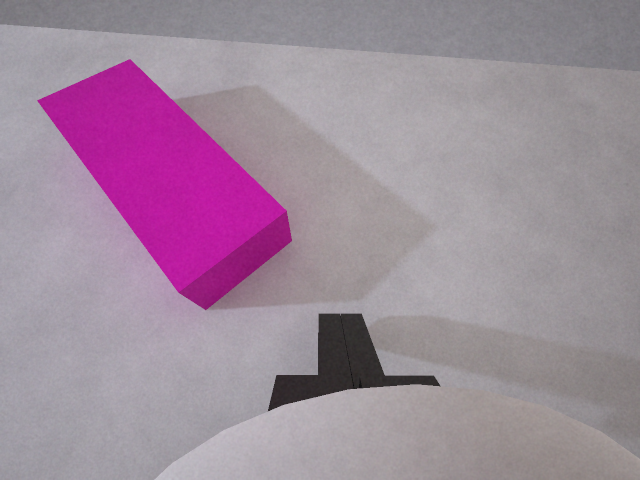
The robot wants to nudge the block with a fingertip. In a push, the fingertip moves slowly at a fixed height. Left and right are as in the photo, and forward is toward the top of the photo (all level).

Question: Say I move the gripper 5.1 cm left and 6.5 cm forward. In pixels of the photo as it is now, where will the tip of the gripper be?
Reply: [243, 204]

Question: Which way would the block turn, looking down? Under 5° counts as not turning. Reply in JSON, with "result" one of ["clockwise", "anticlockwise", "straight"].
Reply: {"result": "anticlockwise"}

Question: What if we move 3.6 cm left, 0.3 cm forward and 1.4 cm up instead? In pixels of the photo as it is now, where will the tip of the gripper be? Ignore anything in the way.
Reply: [254, 314]

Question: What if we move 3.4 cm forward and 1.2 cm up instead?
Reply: [339, 247]

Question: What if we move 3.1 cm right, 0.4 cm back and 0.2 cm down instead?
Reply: [407, 335]
